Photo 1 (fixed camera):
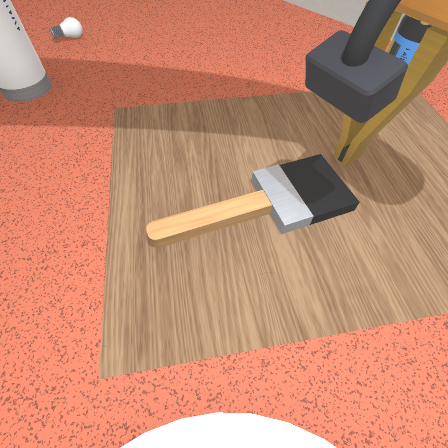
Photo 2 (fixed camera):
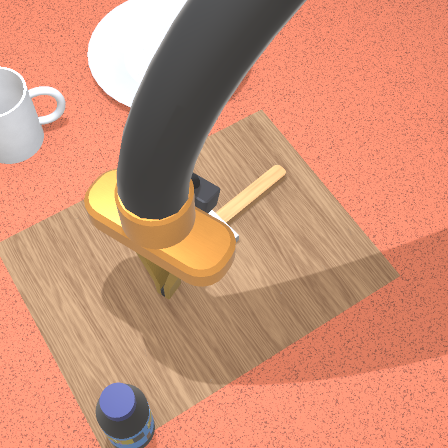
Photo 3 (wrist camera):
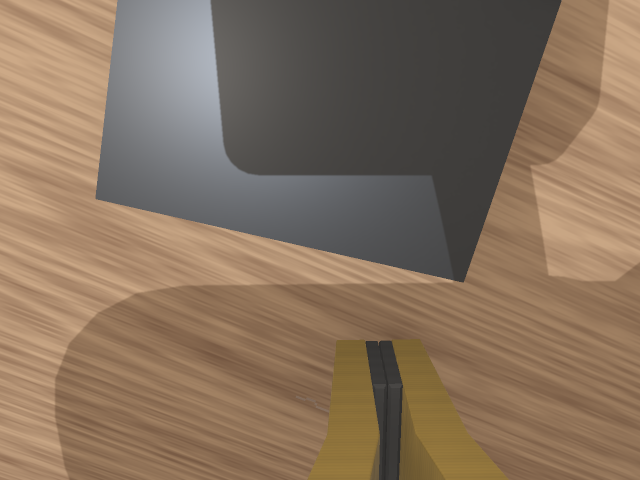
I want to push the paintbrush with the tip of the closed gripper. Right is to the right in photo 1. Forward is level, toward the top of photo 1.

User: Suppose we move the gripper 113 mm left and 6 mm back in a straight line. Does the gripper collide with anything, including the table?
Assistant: Yes.
